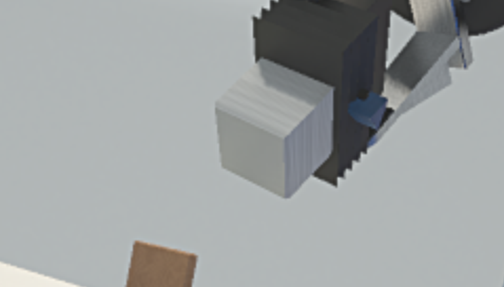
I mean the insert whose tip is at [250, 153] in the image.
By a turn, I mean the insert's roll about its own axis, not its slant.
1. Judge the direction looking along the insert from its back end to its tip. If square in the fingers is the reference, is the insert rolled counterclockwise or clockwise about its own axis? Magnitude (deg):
Counterclockwise, 16.2°
